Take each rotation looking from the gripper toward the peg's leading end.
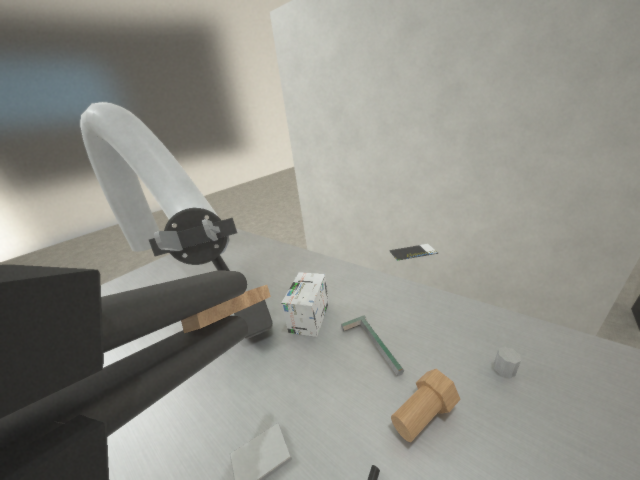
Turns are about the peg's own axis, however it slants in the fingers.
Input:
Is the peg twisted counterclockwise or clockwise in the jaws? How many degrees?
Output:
Counterclockwise, 19°
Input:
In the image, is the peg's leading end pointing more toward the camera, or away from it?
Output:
Away
